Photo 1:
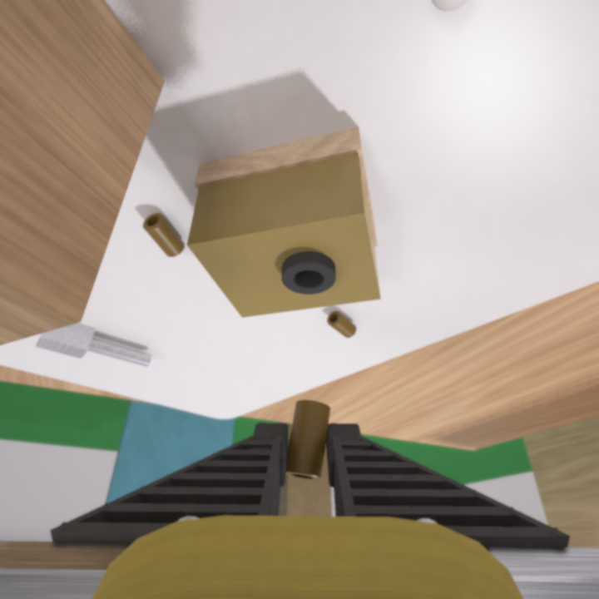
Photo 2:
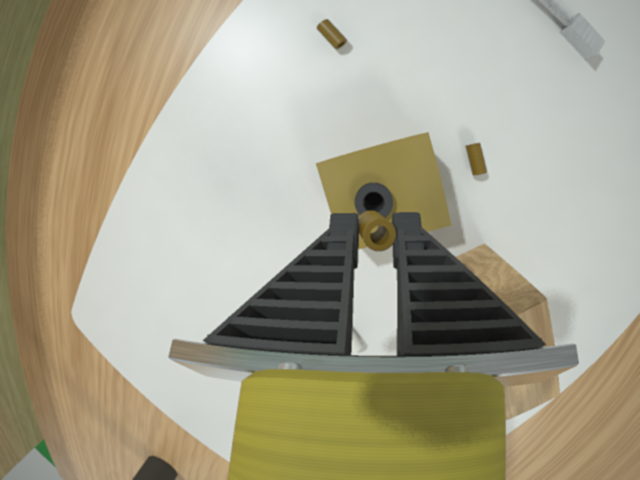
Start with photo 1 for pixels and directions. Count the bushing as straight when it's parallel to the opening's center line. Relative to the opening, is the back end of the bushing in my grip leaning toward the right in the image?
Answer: No

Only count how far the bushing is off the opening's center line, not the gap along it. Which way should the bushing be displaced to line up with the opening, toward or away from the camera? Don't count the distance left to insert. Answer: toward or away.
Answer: away

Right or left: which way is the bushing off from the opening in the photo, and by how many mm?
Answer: Right, 1 mm

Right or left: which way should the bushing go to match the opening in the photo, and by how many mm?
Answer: Left, 1 mm
